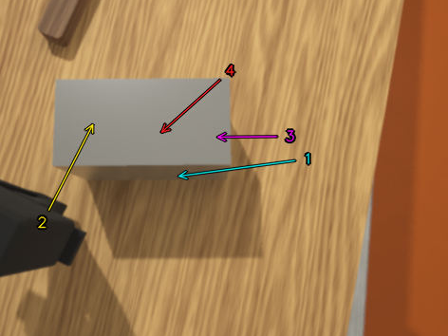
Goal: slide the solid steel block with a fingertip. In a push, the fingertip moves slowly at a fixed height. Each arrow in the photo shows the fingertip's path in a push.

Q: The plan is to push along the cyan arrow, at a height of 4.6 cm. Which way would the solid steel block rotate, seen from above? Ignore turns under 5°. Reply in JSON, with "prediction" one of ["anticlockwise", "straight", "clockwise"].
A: {"prediction": "clockwise"}
